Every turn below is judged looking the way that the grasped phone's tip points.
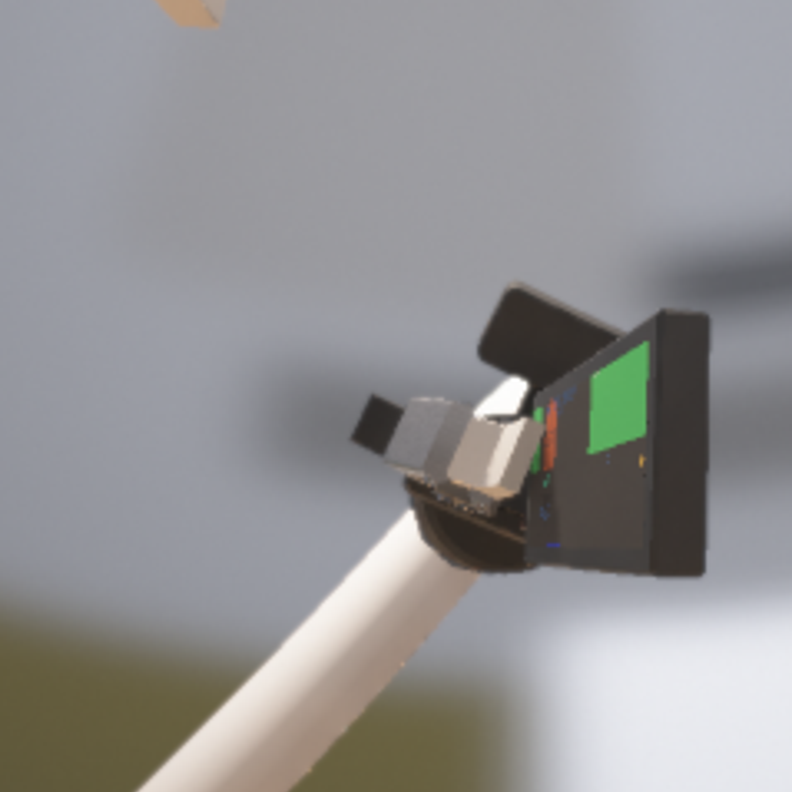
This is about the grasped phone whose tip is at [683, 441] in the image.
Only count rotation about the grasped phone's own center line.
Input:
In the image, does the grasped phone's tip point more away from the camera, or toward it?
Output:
Toward
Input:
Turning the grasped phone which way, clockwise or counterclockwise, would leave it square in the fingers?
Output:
Counterclockwise
